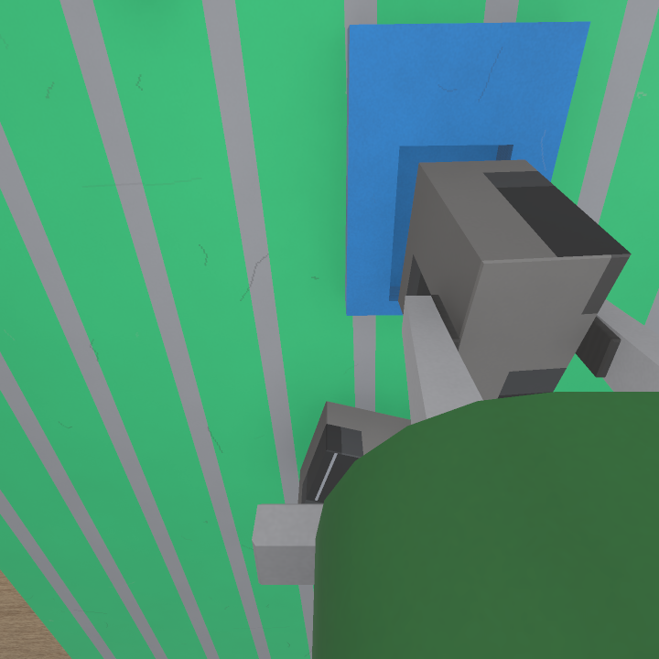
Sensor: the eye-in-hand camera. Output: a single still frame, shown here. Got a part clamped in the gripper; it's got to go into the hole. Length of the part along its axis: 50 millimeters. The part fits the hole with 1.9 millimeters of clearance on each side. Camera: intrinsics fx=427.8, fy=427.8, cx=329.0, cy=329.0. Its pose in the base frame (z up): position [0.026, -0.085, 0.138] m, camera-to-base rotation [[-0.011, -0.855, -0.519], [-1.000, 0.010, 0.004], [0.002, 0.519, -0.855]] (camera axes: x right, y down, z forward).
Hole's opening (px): [445, 230]
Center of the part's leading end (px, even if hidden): [454, 237]
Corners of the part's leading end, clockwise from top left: [419, 163], [522, 160], [480, 294], [399, 299]
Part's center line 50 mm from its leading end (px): [518, 346]
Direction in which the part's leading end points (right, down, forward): [-0.09, -0.67, 0.73]
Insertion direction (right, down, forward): [0.00, -0.52, 0.85]
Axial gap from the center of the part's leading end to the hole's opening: 7 mm
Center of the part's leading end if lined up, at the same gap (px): [450, 237]
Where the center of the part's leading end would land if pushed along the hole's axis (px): [448, 230]

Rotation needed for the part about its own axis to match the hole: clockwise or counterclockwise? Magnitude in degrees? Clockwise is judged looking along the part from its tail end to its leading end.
Counterclockwise, 1°

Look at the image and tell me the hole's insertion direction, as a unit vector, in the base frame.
[0.00, 0.00, -1.00]

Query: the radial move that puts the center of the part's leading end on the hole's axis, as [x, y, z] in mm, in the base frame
[0.0, 1.2, 0.0]

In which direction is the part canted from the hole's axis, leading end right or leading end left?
Left

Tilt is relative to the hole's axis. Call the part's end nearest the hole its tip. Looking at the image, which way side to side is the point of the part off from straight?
Left

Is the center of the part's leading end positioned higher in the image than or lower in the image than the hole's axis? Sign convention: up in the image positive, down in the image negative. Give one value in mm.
0

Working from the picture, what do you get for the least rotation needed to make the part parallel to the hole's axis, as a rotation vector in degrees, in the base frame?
[-5, 11, 0]

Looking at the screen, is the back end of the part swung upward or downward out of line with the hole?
downward

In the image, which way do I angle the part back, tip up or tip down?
Tip down
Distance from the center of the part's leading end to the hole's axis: 1 mm
